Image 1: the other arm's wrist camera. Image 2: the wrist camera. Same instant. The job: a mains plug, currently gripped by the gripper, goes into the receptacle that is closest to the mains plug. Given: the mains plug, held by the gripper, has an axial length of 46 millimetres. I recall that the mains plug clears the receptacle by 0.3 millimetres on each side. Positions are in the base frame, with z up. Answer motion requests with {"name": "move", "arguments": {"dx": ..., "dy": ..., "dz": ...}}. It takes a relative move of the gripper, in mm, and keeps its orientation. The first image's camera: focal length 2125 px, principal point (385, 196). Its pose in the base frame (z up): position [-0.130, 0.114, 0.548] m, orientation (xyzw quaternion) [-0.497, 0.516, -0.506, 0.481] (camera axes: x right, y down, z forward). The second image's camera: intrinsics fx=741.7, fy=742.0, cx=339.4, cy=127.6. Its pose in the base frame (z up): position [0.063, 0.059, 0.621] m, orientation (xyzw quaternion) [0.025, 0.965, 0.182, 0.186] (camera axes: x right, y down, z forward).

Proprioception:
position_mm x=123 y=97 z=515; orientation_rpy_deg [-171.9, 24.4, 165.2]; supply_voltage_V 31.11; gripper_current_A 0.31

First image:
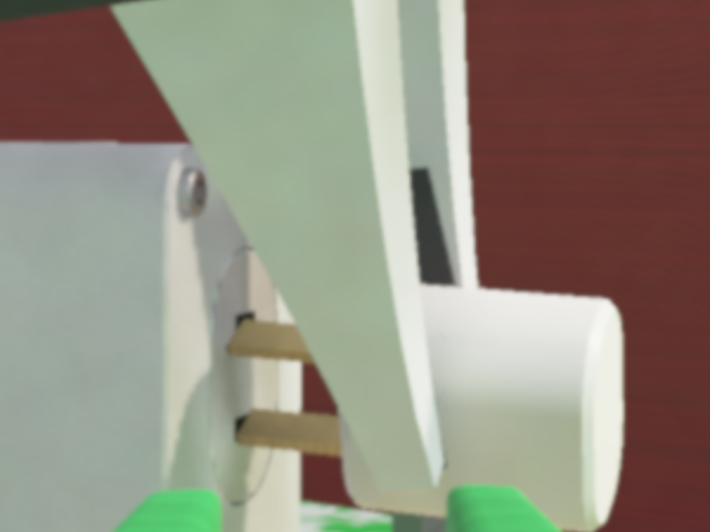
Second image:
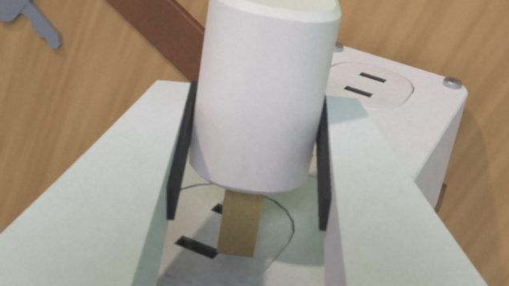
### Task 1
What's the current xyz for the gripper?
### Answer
x=123 y=97 z=515

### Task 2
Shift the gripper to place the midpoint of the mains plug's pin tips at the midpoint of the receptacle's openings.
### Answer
{"name": "move", "arguments": {"dx": 4, "dy": -1, "dz": 0}}
